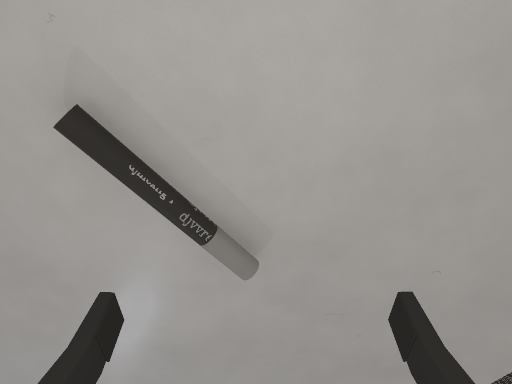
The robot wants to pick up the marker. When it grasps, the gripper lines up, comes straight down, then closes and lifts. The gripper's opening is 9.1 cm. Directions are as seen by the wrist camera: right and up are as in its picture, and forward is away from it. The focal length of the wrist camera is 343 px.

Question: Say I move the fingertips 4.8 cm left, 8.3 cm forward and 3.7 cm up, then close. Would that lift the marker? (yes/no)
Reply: yes
